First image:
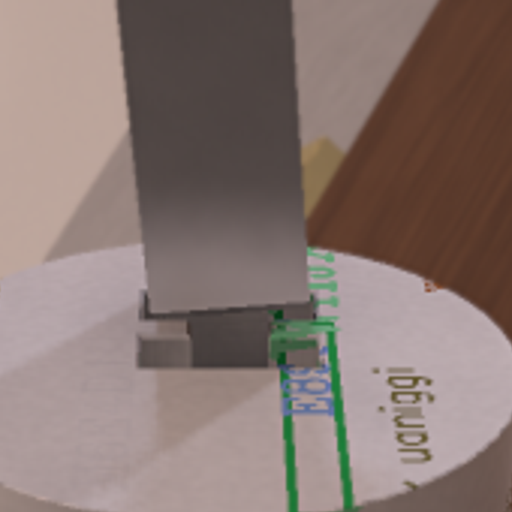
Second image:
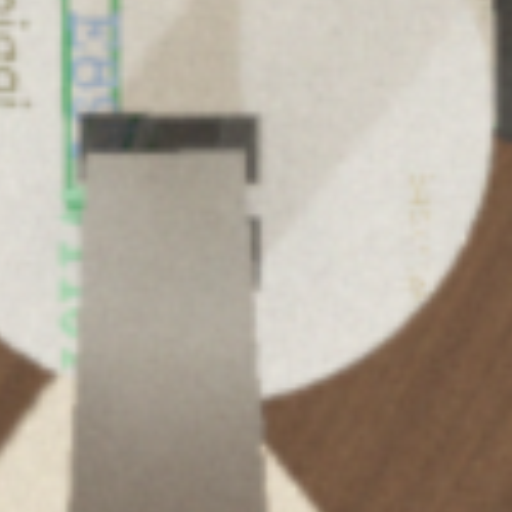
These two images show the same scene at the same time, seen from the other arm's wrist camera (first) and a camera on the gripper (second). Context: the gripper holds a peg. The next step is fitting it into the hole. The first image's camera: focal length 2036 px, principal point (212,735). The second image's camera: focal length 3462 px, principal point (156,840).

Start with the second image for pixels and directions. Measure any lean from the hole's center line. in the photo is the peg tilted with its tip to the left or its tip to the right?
left

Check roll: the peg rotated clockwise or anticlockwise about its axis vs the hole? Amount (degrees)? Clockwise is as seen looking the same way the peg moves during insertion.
0°

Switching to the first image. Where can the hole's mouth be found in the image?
(229,327)

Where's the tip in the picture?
(230,284)

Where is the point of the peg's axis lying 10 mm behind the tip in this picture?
(217,128)

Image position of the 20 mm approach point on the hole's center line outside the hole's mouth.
(231,4)

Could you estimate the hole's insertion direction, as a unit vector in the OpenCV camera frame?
[0.00, 0.80, 0.60]

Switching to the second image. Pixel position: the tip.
(166,224)

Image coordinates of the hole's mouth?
(169,201)

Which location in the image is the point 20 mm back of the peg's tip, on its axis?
(166,347)

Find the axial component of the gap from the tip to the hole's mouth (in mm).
2.6

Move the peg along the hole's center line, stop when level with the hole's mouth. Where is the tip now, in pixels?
(169,209)

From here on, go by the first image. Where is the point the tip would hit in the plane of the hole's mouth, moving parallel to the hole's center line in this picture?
(230,323)
